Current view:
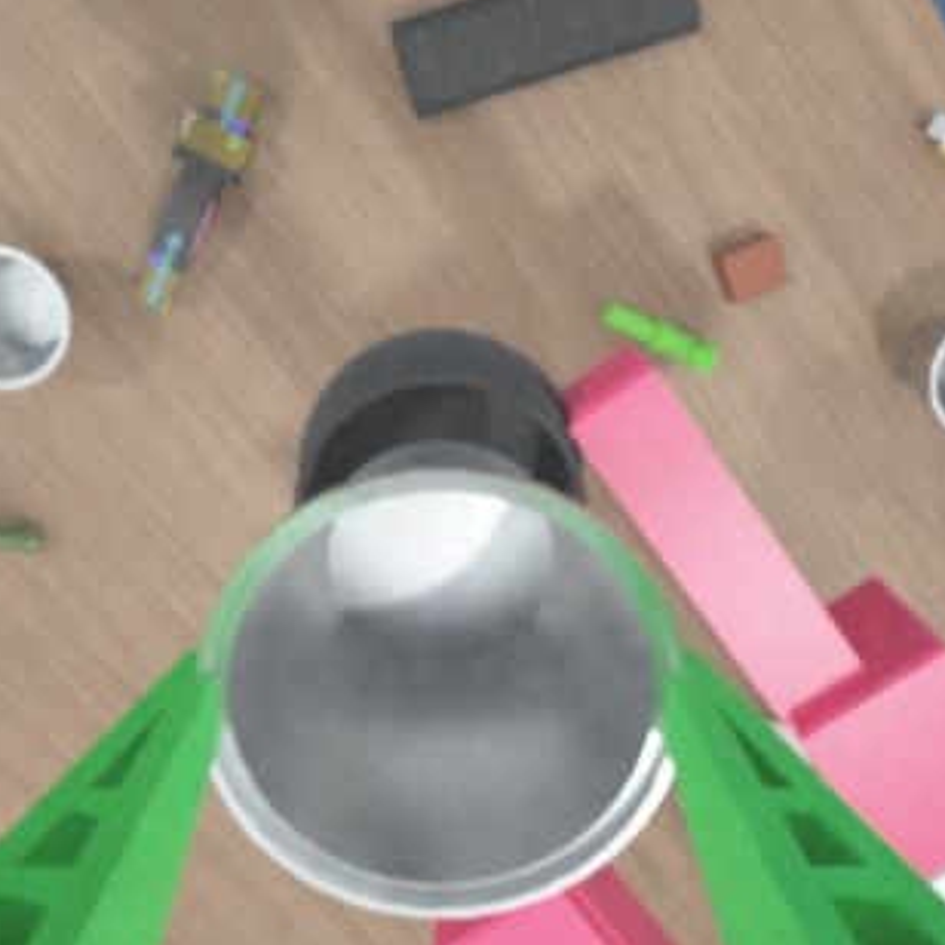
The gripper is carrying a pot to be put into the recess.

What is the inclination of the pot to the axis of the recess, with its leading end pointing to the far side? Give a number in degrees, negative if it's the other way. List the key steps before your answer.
If it were straight, the pot would be seen about 22° from end-on
It's seen about 20° from end-on
Its rear end leans 22 - 20 = 2° to the near side, so its leading end points to the far side
Answer: 2

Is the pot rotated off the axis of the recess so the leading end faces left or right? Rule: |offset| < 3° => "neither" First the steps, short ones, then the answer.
Leading end at (441,557)
30 mm back along its center line: (441,658)
If it were straight, that would be at (440,671)
The difference has a component of 0.6 px right
At about 10.03 px/mm, that's 0.6 / 10.03 = 0.1 mm
Its rear end leans asin(0.1 / 30) = 0° that way
Answer: neither

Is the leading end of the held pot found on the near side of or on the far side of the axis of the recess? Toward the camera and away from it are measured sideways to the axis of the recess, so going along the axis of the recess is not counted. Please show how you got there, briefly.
Leading end at (441,557), recess at (440,517)
Gap along the axis ≈ 11.4 mm
Pushed straight in, it lands at (441,525)
Its miss has a component of 7.7 px to the far side
Scale that way ≈ 7.01 px/mm
Offset = 7.7 / 7.01 = 1.1 mm
Answer: Far side
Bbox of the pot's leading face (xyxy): [321, 440, 561, 667]
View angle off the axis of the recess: 20°
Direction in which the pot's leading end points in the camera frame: [0.00, -0.30, 0.96]
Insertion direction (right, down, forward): [0.00, -0.34, 0.94]
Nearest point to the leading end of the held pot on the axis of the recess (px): (440,549)
